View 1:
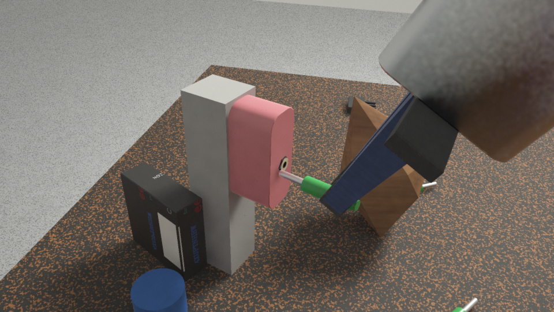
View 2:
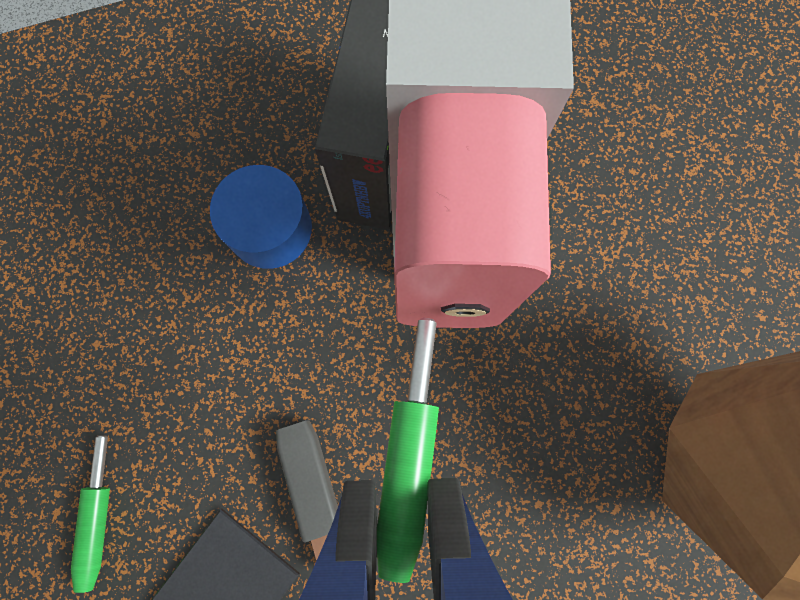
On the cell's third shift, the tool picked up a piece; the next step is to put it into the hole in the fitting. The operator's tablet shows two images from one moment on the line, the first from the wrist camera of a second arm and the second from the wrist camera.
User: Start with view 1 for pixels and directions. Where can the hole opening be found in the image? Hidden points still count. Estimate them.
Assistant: (284, 164)
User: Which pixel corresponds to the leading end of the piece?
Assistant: (279, 172)
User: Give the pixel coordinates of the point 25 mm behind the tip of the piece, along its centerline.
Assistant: (315, 187)
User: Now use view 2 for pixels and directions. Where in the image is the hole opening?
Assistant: (465, 312)
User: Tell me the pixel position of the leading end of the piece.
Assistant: (427, 319)
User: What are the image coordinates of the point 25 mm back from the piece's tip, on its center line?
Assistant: (411, 439)
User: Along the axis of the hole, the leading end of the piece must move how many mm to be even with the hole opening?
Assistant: 1.5 mm
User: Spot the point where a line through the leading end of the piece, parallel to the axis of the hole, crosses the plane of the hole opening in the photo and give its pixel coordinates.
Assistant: (427, 312)
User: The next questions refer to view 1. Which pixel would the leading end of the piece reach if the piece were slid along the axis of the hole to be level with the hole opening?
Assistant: (277, 171)
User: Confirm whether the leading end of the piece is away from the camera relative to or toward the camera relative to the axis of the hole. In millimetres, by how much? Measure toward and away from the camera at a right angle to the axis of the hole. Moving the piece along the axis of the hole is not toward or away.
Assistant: Toward, 6.0 mm
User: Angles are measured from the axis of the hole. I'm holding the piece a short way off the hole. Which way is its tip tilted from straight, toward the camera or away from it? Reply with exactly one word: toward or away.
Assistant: away
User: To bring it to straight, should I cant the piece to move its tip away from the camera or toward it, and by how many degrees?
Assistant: Tip toward the camera, 6°
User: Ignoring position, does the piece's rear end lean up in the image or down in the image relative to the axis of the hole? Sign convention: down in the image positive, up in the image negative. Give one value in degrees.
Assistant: 2
